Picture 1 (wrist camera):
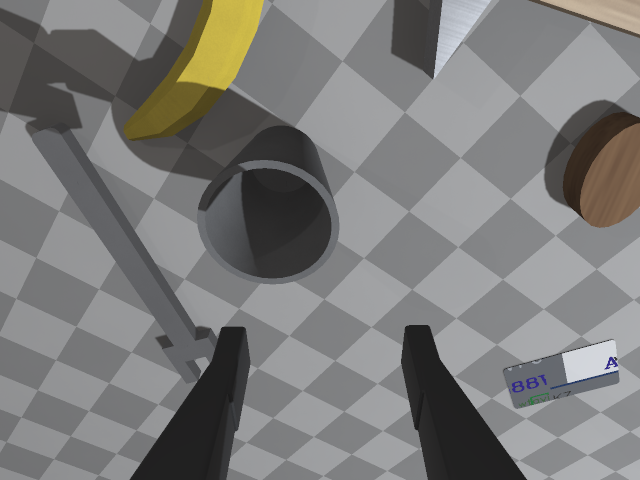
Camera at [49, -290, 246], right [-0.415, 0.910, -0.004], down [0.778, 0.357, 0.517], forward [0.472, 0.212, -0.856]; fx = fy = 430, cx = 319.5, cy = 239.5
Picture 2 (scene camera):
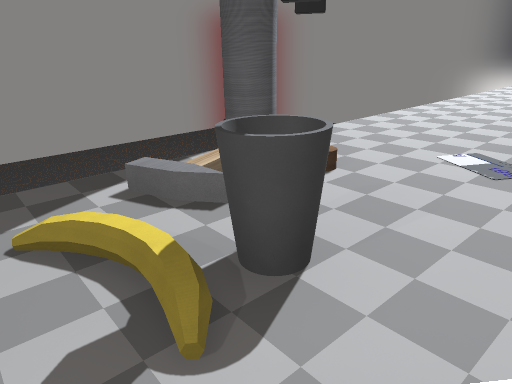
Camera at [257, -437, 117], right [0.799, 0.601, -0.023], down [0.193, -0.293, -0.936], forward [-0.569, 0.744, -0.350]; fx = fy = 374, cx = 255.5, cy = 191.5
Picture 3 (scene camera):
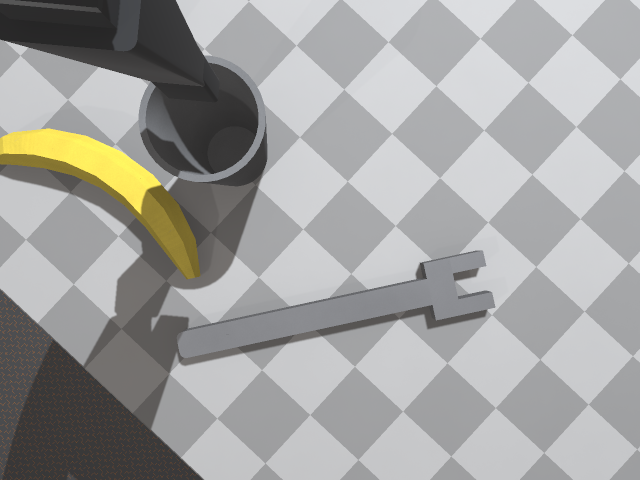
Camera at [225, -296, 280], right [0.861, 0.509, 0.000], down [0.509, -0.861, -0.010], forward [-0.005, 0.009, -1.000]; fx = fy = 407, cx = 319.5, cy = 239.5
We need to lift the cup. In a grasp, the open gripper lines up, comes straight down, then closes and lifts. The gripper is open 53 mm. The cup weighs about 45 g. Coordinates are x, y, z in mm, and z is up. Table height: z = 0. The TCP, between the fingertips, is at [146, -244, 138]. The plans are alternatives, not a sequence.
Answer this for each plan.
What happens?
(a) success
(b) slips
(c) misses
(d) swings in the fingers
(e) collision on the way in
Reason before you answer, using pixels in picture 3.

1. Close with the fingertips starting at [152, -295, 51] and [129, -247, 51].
Open fingertips: [209, 176] and [217, 83]
Their height above the table: 51 mm
Way in: a finger hits the cup at [174, 174].
Answer: e

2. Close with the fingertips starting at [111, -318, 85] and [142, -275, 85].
Open fingertips: [92, 163] and [193, 119]
Their height above the table: 85 mm
Way in: clear.
Between the pads: nothing. They close 5 mm short of it.
Answer: c
